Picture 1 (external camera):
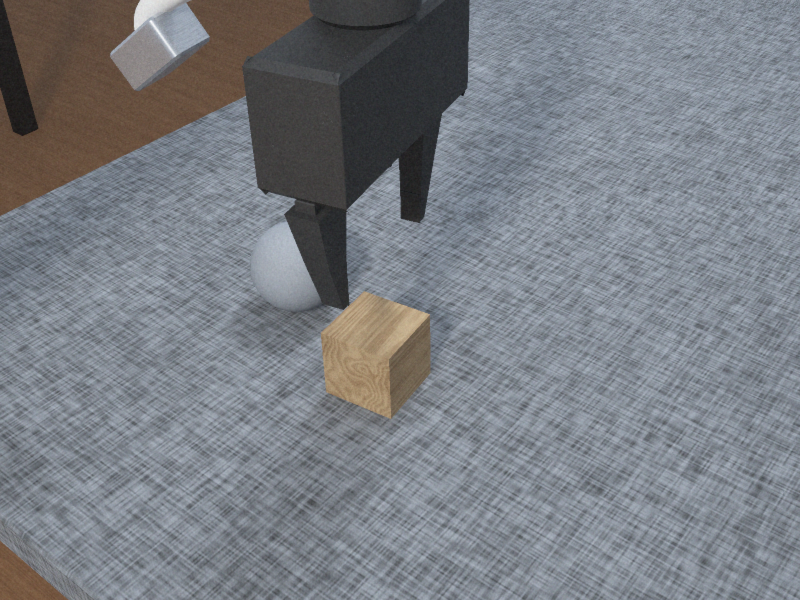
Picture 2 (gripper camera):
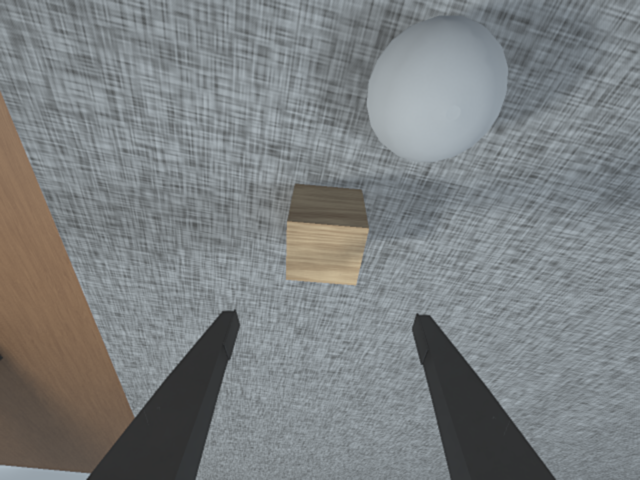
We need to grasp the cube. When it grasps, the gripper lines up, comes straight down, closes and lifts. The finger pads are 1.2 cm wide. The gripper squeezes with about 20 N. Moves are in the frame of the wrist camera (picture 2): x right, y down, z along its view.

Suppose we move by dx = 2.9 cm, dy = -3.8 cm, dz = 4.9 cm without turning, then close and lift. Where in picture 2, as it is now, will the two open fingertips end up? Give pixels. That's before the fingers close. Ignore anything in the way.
(306, 237) and (435, 239)

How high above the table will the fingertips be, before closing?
2.4 cm

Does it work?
No.
